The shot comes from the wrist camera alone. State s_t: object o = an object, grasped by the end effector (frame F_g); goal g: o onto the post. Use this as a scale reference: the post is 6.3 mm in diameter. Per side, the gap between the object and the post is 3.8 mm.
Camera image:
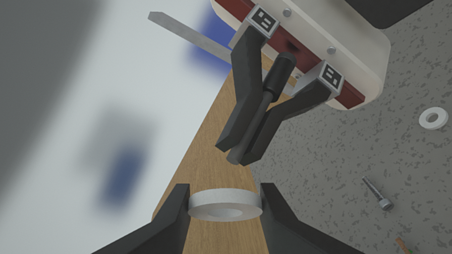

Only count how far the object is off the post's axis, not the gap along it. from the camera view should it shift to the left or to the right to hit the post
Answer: to the left
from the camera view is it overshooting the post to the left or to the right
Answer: to the right
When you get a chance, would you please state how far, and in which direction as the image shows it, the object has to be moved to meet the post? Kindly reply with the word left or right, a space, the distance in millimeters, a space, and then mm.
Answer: left 5.0 mm
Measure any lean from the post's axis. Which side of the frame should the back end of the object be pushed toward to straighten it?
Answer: Left
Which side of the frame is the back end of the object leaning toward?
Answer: Right
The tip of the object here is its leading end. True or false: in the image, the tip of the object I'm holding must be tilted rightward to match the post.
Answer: True
